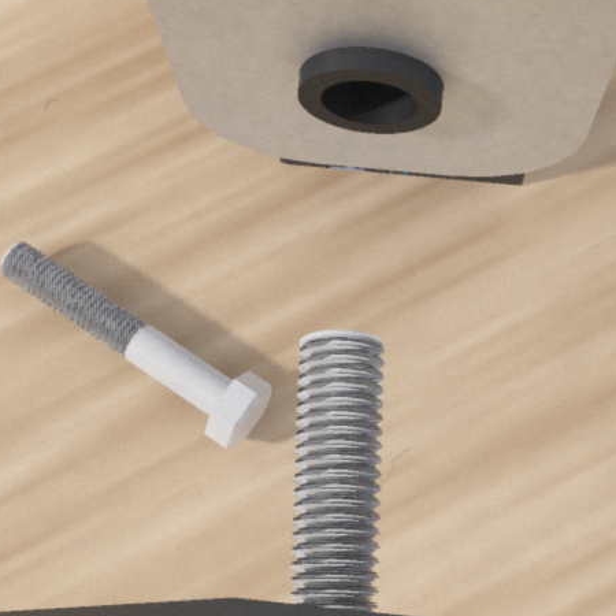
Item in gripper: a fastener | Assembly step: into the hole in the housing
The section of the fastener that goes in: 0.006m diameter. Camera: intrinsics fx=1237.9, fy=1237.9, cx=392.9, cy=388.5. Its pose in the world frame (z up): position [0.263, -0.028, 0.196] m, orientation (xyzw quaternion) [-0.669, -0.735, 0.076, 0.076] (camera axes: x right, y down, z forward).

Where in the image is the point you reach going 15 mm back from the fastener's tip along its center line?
(334, 562)
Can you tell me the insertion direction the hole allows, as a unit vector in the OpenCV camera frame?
[0.09, -0.97, 0.21]
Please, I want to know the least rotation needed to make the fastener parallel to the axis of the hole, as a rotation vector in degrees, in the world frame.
[0, 3, -4]
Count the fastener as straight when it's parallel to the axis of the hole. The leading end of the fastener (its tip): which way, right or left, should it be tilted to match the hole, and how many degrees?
Right, 4.0°
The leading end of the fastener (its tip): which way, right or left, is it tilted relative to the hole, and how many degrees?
Left, 4.0°
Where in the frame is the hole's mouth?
(369, 103)
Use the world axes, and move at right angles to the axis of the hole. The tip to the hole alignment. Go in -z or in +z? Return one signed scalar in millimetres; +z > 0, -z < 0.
-4
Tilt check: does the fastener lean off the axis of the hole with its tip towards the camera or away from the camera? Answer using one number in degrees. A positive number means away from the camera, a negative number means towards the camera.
2.8
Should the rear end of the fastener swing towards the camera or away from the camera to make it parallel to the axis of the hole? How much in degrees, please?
Away, 2.8°
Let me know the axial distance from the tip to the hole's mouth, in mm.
20 mm
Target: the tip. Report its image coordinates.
(342, 341)
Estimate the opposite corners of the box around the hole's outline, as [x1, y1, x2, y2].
[320, 80, 418, 124]
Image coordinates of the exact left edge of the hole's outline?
(320, 97)
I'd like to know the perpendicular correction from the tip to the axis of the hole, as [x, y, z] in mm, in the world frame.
[0.0, -0.1, -4.1]
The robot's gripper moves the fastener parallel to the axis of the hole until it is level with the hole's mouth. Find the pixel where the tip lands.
(369, 78)
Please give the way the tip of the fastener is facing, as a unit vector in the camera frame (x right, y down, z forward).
[0.02, -0.97, 0.26]
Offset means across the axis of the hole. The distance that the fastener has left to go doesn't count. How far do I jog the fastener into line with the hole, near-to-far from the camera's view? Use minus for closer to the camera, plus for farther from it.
+4 mm
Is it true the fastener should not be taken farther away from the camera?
No
